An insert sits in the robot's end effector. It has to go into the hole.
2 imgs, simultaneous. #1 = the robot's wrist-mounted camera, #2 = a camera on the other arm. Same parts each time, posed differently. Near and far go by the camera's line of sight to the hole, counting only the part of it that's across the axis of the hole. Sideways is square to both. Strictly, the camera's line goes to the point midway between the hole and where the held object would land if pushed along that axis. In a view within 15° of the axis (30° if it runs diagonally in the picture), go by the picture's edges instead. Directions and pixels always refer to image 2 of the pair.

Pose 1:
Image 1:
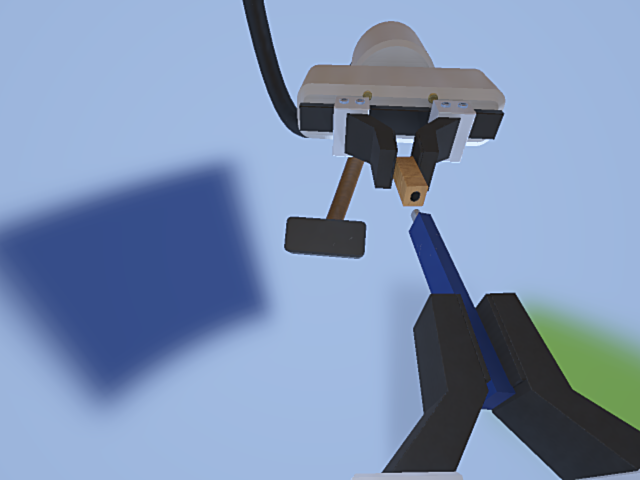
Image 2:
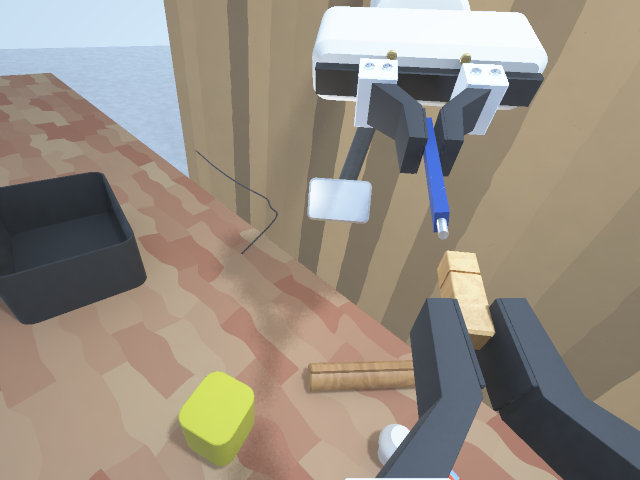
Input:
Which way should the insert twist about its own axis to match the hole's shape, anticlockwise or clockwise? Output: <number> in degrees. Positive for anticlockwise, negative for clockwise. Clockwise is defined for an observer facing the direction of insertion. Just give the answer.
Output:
13
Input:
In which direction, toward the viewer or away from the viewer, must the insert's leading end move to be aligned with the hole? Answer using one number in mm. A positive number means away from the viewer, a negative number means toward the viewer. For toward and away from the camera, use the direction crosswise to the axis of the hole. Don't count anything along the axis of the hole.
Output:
1.4
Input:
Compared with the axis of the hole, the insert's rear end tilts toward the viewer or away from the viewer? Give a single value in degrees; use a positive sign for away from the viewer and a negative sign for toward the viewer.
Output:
0
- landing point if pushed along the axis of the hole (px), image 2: (447, 260)

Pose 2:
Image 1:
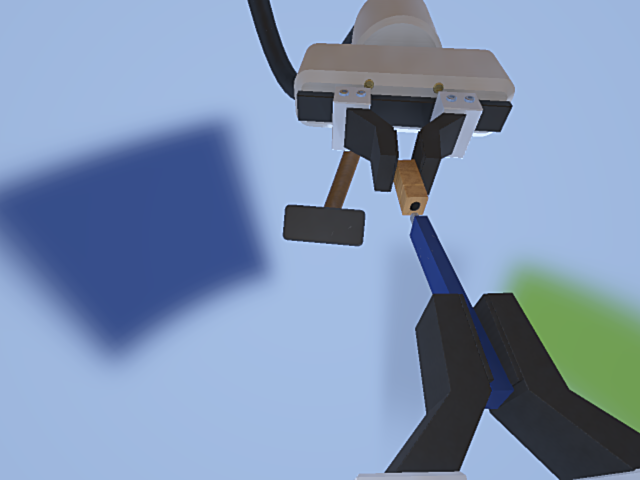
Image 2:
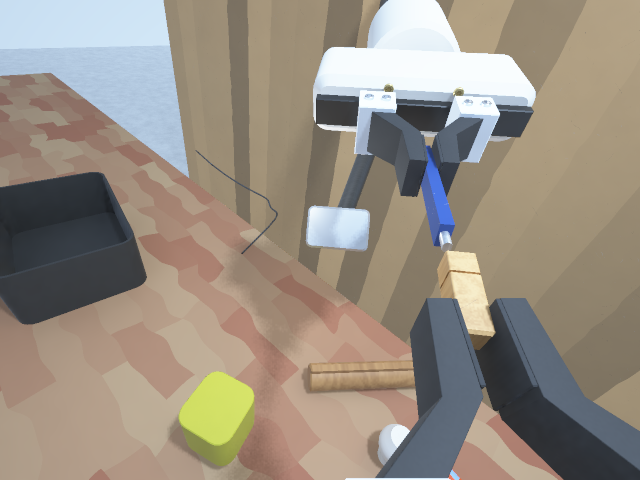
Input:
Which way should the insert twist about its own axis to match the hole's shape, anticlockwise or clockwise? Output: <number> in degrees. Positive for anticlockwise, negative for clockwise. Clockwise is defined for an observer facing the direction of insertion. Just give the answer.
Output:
1
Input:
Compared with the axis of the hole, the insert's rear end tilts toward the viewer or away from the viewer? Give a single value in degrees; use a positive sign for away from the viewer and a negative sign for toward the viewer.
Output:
8
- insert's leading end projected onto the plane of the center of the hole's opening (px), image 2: (449, 261)

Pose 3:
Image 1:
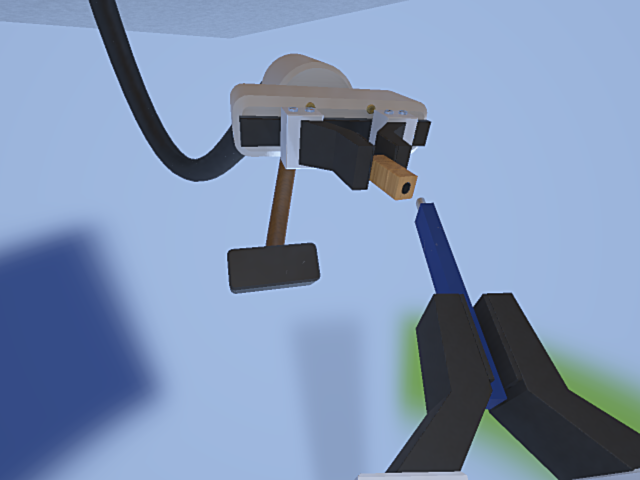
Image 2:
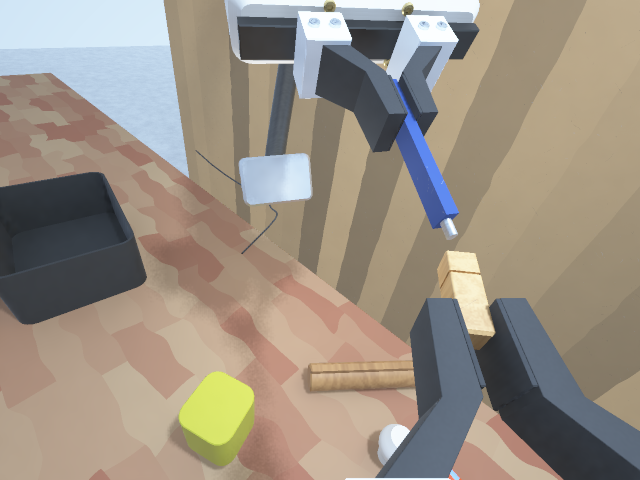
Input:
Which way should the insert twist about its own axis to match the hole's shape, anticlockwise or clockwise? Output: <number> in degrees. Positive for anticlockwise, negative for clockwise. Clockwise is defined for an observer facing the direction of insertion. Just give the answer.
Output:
-8
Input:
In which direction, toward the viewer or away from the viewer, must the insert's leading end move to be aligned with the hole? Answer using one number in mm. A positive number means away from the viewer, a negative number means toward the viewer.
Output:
1.0
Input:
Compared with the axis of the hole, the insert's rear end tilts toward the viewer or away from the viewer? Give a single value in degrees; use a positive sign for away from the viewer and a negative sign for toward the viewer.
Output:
-23
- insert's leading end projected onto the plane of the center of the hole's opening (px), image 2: (457, 259)
